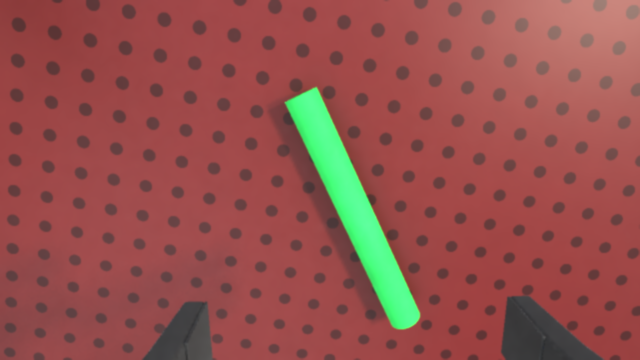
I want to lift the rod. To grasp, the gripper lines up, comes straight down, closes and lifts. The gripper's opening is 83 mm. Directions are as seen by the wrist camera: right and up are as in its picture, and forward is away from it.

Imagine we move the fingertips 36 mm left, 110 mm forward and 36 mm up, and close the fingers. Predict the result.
A finger hits the rod on the way in.

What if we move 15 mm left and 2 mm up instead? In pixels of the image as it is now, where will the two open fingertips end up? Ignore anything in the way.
[158, 323] and [452, 317]

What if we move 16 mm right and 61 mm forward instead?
[285, 278] and [477, 275]
